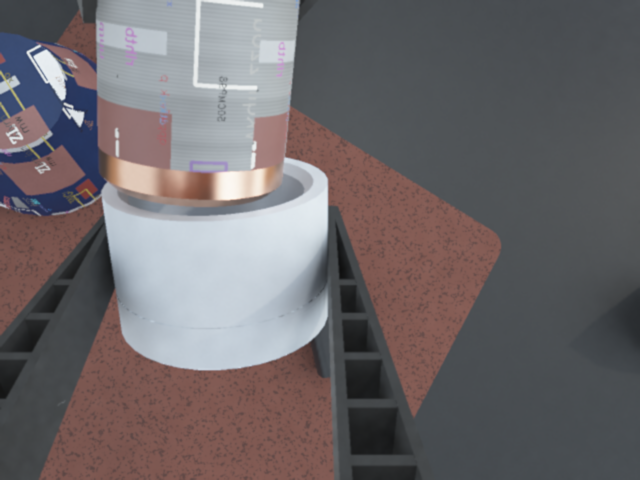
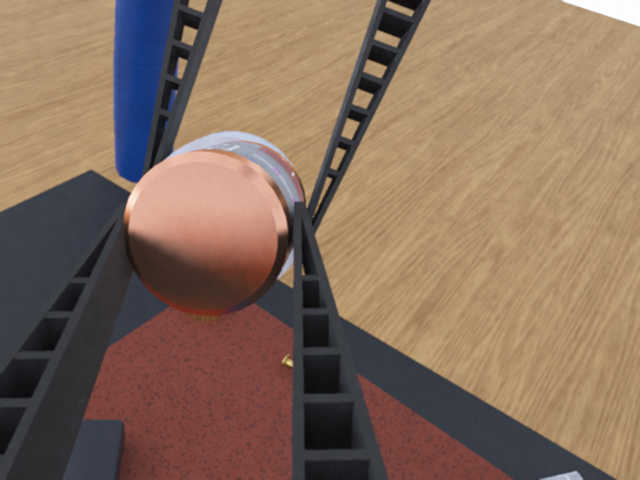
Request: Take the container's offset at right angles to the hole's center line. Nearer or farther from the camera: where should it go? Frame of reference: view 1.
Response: farther
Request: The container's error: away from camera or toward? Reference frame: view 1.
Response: Toward the camera.
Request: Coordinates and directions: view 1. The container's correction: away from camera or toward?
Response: Away from the camera.
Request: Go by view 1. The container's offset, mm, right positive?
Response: -5 mm
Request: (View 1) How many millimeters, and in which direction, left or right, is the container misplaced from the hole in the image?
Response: 5 mm, left
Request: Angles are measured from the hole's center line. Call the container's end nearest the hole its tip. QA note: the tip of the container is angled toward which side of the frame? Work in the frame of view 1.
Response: Left
